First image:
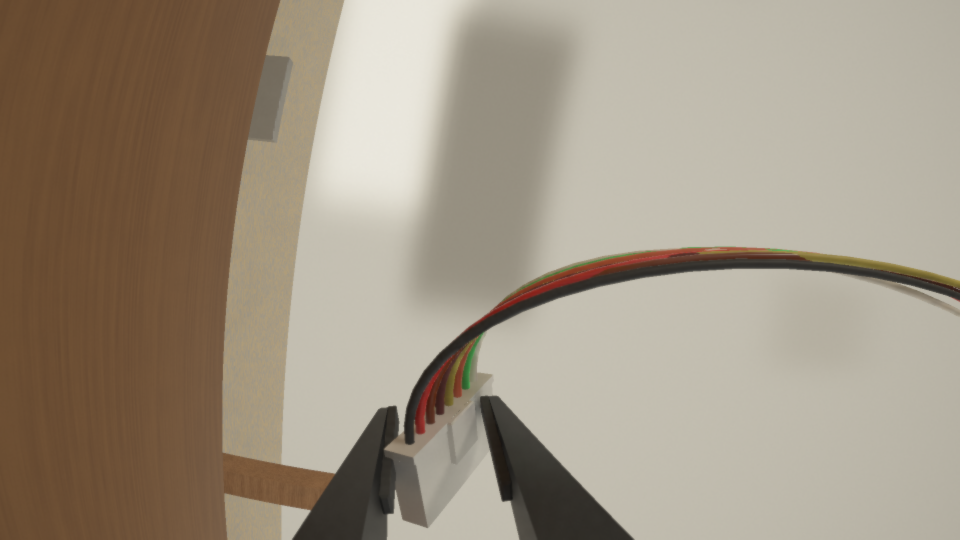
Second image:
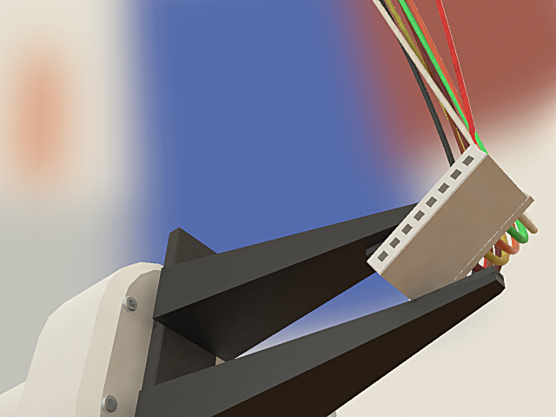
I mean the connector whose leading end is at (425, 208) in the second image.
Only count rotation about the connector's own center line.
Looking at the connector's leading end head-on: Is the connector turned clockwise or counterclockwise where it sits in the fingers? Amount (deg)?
counterclockwise, 32 deg
